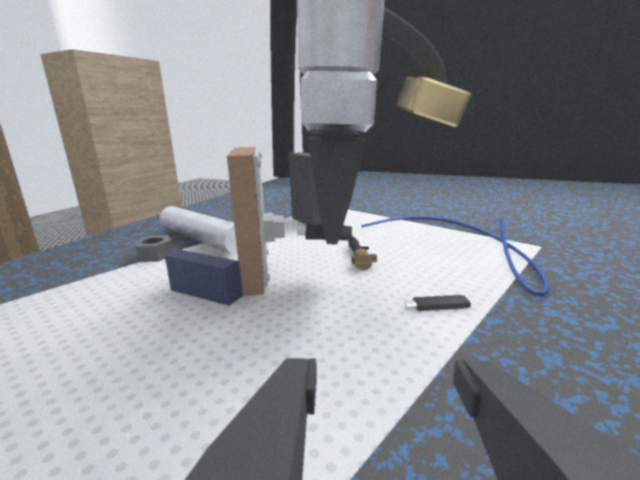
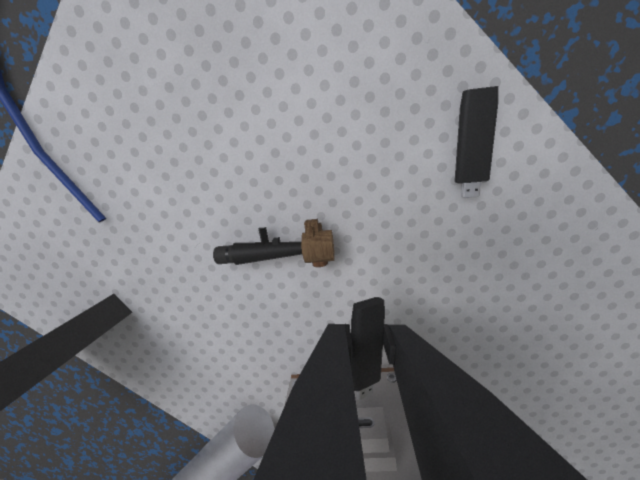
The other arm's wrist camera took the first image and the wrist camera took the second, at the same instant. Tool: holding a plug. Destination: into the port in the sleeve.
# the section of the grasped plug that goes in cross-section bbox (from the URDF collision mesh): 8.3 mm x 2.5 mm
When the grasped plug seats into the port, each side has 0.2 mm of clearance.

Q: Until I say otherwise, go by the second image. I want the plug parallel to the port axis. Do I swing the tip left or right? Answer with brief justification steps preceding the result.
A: Tip at x=364, y=395
30 mm back along its center line: x=367, y=336
If it were straight, that would be at x=356, y=338
The difference has a component of 11.7 px right
At about 2.48 px/mm, that's 11.7 / 2.48 = 4.7 mm
Its back end leans asin(4.7 / 30) = 9° that way, so its tip points left
Answer: Right
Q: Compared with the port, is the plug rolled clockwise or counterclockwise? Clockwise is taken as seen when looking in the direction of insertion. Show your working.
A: Across its tip, its midline runs from x=357, y=399 to x=372, y=391
Matched to the port, that would run from x=355, y=394 to x=374, y=395
So it's rolled about 32° counterclockwise
Answer: Counterclockwise
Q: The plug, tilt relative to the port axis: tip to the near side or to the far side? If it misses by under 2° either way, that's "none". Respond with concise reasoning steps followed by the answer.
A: If it were straight, the plug would be seen about 40° from end-on
It's seen about 43° from end-on
Its back end leans 43 - 40 = 3° to the far side, so its tip points to the near side
Answer: Near side
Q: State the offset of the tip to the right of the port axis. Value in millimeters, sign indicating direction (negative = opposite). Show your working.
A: Tip at x=364, y=395, port at x=362, y=422
Gap along the axis ≈ 10.3 mm
Pushed straight in, it lands at x=367, y=412
Its miss has a component of 6.5 px right
Scale that way ≈ 2.27 px/mm
Offset = 6.5 / 2.27 = 2.9 mm
Answer: 2.9
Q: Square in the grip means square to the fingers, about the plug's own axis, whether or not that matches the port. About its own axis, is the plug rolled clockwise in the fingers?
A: No
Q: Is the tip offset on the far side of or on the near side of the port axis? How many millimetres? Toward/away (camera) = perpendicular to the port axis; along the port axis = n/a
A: 4.3 mm to the far side
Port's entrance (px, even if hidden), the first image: x=284, y=226
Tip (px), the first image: x=297, y=231
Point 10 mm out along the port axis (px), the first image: x=296, y=225
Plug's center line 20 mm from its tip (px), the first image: x=321, y=232
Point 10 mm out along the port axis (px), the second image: x=359, y=405
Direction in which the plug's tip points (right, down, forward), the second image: [0.01, 0.96, 0.27]
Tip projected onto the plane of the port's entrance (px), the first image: x=284, y=232
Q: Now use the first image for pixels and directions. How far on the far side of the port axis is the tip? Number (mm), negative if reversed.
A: -1.1
